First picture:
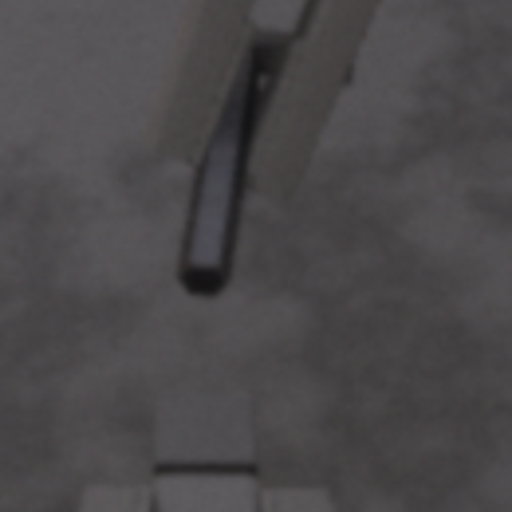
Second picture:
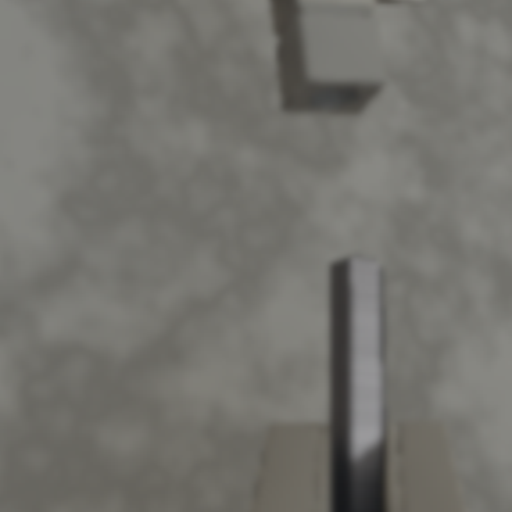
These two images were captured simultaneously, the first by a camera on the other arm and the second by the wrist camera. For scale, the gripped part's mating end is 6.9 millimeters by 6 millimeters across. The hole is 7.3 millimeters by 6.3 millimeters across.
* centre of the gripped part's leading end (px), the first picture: (202, 281)
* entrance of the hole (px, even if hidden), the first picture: (204, 423)
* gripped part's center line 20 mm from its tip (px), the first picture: (220, 173)
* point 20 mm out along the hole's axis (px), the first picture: (203, 293)
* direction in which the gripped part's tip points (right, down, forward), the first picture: [-0.11, 0.60, -0.79]
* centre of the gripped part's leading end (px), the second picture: (356, 264)
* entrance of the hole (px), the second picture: (334, 98)
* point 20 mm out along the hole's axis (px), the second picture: (354, 247)
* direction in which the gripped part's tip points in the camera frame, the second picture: [-0.01, -0.86, 0.51]
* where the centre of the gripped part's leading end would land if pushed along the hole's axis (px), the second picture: (334, 98)
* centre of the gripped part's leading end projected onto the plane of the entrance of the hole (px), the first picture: (203, 424)

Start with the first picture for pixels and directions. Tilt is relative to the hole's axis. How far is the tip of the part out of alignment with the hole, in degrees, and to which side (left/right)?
7 degrees, left

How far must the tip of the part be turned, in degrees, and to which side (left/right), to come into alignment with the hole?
7 degrees, right

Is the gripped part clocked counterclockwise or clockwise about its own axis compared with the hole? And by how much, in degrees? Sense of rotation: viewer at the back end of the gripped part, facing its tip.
1° counterclockwise

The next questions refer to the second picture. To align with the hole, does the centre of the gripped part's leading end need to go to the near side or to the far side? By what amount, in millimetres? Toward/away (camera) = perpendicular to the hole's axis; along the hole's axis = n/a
0.1 mm to the near side
